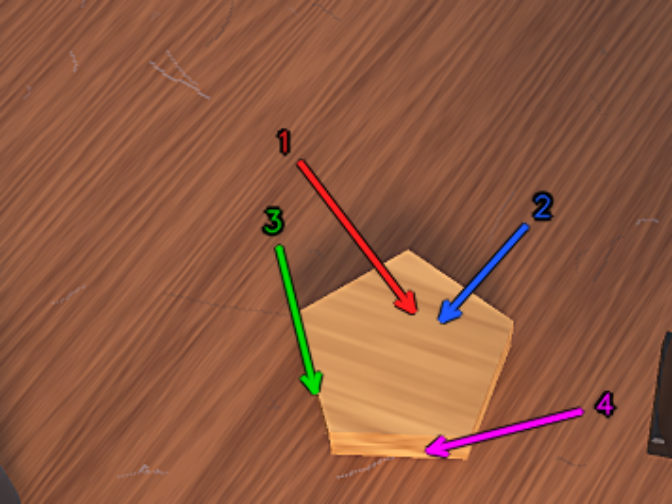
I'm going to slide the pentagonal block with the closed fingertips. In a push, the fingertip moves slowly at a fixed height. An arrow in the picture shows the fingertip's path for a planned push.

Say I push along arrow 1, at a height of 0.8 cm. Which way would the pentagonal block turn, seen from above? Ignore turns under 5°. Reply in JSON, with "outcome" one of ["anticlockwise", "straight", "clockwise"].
{"outcome": "clockwise"}
